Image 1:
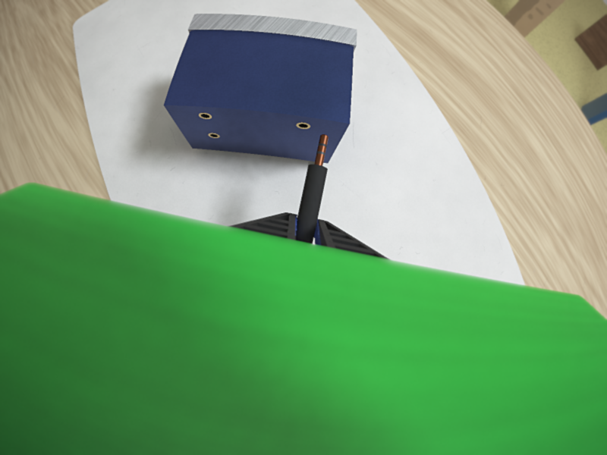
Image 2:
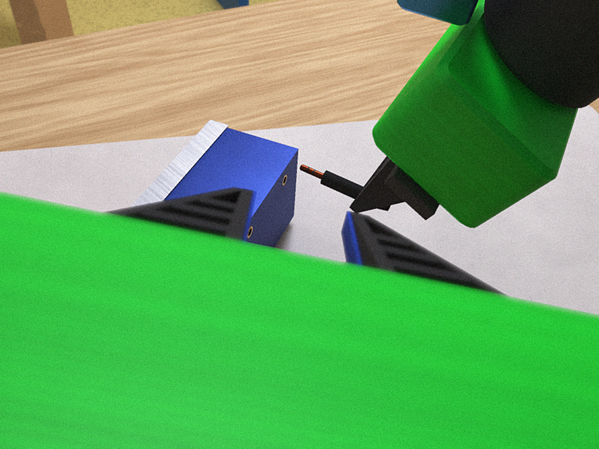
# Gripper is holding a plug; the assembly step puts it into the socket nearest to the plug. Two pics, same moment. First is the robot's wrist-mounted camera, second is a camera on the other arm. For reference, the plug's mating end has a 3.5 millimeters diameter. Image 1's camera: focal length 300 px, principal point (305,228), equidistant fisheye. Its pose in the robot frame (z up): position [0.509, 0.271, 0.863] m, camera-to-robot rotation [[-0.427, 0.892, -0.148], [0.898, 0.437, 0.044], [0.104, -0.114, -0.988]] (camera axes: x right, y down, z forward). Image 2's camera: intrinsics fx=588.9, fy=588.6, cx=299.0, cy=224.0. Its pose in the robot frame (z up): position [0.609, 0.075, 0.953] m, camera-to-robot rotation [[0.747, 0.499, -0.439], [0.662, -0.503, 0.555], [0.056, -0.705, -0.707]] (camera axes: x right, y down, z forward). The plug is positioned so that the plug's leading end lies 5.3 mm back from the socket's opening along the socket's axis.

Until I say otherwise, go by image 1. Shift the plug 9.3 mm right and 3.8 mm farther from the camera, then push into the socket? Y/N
No. That move goes the wrong way. Tilt the plug's back end 6° right and 4° closer to the camera, pivoting on its tip. Shift the plug 9.3 mm left and 3.8 mm farther from the camera. Then guide it straight in.

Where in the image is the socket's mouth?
(303,125)

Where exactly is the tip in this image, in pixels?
(324,135)

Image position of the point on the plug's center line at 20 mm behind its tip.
(315,181)

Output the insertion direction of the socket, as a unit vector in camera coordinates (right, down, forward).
[0.10, -0.99, 0.12]

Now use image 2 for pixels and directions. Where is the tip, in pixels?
(300,166)

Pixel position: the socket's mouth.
(284,180)

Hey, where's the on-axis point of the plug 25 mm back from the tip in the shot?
(342,185)

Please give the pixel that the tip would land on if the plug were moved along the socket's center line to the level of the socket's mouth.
(291,164)

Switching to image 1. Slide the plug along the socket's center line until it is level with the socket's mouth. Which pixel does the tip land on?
(325,124)

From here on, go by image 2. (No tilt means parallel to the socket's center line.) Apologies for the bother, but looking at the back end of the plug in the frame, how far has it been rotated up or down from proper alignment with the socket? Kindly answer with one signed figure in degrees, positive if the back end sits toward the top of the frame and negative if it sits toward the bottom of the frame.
-7°

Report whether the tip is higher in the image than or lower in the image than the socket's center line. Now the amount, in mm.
9.4 mm higher

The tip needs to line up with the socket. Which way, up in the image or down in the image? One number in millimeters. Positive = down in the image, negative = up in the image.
+9.4
